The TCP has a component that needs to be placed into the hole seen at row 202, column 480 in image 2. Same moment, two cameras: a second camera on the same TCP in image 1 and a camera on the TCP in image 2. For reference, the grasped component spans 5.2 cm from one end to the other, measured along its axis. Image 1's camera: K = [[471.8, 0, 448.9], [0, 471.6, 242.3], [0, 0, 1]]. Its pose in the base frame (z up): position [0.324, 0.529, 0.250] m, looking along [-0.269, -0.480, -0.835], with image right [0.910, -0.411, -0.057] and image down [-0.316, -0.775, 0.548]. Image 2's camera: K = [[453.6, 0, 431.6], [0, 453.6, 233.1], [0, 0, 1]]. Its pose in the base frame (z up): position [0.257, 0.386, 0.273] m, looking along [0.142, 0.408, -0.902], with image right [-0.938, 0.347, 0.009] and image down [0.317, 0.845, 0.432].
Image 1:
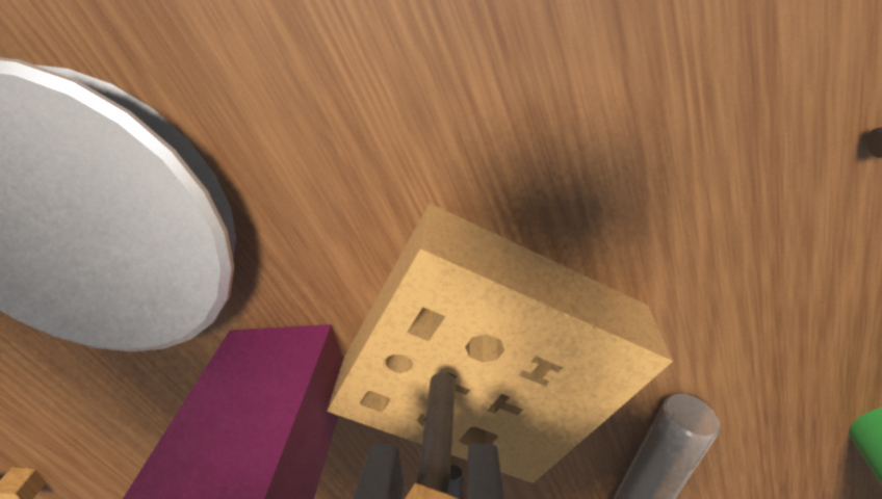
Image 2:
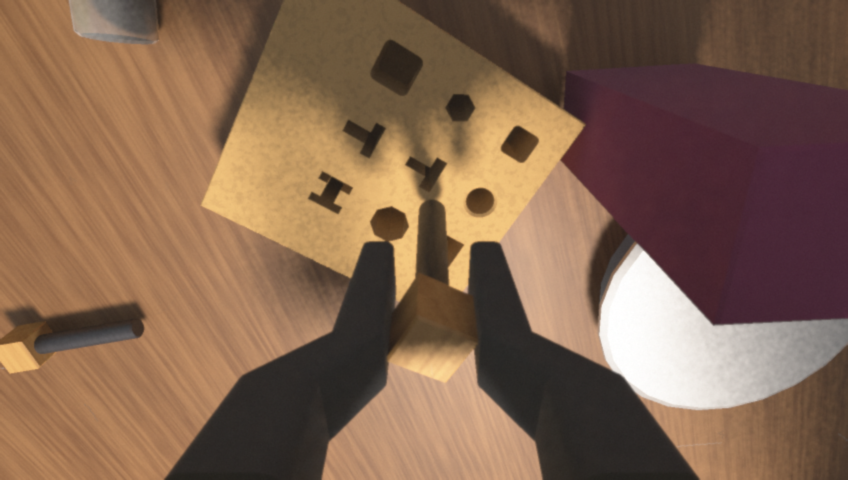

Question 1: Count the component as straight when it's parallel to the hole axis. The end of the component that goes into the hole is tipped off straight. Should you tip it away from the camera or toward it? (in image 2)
away
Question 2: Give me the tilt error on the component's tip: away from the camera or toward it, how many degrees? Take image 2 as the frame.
Toward the camera, 7°
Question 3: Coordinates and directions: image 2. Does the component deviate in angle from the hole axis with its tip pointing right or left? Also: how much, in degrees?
Right, 2°
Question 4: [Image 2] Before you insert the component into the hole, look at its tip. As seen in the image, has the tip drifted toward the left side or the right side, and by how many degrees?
The right side, 2 degrees
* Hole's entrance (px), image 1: (398, 365)
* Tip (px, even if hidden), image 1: (442, 380)
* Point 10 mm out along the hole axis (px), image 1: (393, 392)
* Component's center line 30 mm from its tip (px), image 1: (434, 471)
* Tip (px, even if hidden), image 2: (432, 210)
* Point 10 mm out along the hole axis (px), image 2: (484, 215)
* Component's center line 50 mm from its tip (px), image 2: (432, 344)
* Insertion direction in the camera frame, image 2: [-0.01, -0.43, 0.90]
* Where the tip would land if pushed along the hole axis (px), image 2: (431, 202)
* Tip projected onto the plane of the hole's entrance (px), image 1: (444, 365)
